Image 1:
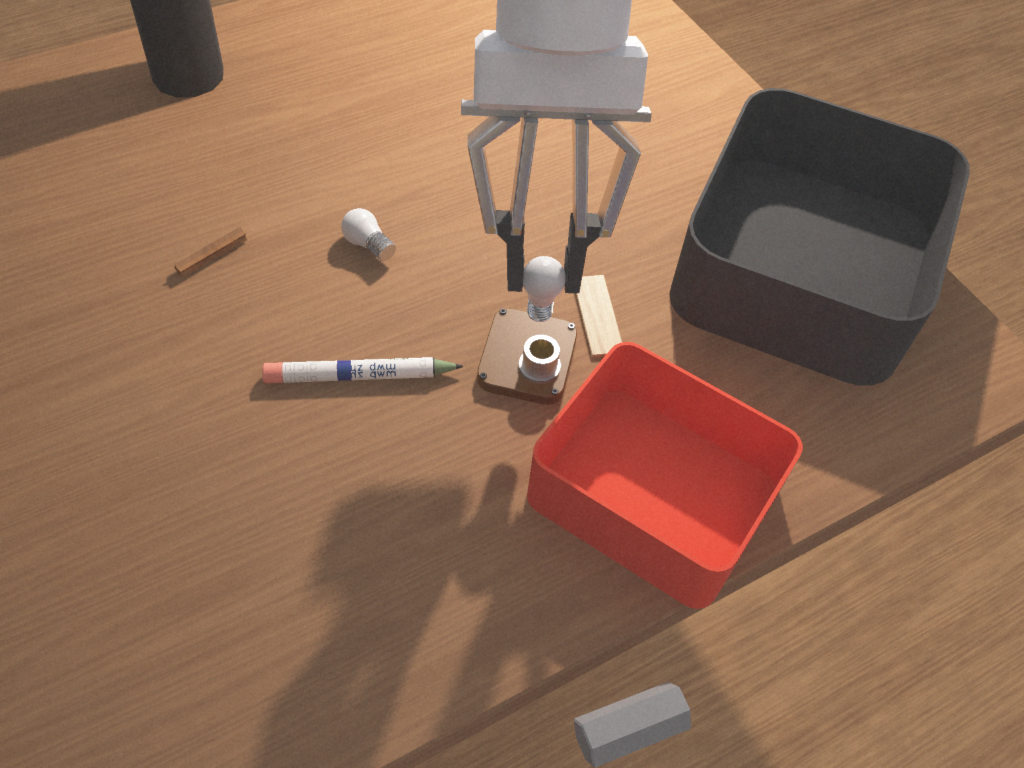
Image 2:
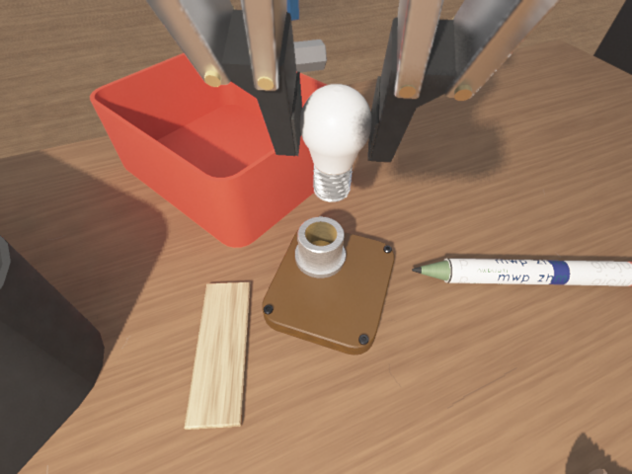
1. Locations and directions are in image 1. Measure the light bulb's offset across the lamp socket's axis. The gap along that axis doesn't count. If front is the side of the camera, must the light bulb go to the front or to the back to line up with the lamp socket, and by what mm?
To the front, 2.7 mm.

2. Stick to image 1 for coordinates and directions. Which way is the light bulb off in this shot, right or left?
It's off to the left.
